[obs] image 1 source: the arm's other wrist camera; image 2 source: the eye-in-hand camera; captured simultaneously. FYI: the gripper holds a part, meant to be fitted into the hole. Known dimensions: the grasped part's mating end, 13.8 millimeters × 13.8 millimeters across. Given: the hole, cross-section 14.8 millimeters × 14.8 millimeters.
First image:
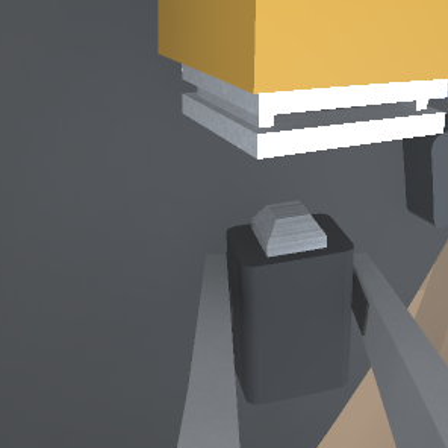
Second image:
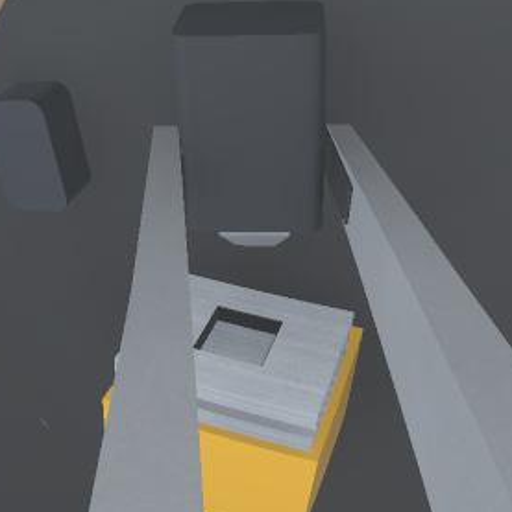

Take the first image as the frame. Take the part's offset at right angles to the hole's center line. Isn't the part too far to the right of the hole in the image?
No
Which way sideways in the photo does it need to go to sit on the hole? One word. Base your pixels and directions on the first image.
right
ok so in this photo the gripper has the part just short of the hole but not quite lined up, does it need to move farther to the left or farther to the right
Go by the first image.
farther to the right
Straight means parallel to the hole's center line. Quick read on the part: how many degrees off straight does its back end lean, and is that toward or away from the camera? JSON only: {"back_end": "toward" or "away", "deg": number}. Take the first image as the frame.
{"back_end": "away", "deg": 3}
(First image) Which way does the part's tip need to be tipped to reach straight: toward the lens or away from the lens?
Away from the lens, by 3°.
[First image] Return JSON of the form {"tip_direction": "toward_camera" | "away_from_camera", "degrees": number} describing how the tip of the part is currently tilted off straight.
{"tip_direction": "toward_camera", "degrees": 3}
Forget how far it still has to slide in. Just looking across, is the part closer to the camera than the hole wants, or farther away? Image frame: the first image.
farther away
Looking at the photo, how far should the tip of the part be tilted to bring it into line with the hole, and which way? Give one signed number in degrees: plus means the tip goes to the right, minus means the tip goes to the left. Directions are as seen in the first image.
4°
